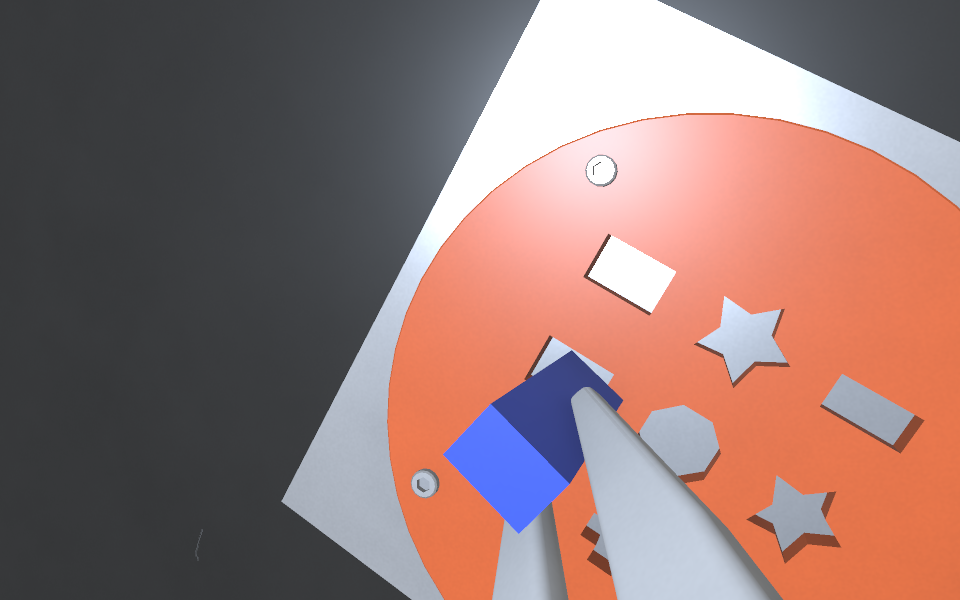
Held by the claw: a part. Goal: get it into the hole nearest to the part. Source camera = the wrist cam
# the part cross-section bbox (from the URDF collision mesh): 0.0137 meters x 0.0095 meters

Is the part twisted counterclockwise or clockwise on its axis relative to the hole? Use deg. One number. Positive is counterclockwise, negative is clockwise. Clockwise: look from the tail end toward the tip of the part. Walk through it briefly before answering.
Across its tip, its midline runs from (555, 367) to (606, 417)
Matched to the hole, that would run from (551, 373) to (611, 411)
So it's rolled about 13° clockwise
Final answer: -13
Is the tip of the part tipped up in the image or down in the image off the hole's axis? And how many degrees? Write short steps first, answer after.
Tip at (580, 391)
50 mm back along its center line: (513, 460)
If it were straight, that would be at (513, 460)
The difference has a component of 0.0 px down in the image
At about 7.53 px/mm, that's 0.0 / 7.53 = 0.0 mm
Its tail end leans asin(0.0 / 50) = 0° that way
Final answer: 0°
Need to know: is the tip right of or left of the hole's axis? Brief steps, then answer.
Tip at (580, 391), hole at (568, 376)
Gap along the axis ≈ 1.6 mm
Pushed straight in, it lands at (582, 390)
Its miss has a component of 14.2 px right
Scale that way ≈ 5.01 px/mm
Offset = 14.2 / 5.01 = 2.8 mm
Final answer: Right
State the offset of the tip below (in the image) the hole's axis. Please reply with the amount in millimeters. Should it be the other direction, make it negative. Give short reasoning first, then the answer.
Tip at (580, 391), hole at (568, 376)
Gap along the axis ≈ 1.6 mm
Pushed straight in, it lands at (582, 390)
Its miss has a component of 12.8 px down in the image
Scale that way ≈ 5.0 px/mm
Offset = 12.8 / 5.0 = 2.6 mm
Final answer: +2.6
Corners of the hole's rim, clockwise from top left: (549, 335), (614, 374), (586, 419), (524, 379)
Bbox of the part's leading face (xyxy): [539, 350, 623, 433]
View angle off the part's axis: 15°
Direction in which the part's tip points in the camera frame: [0.31, -0.06, 0.95]
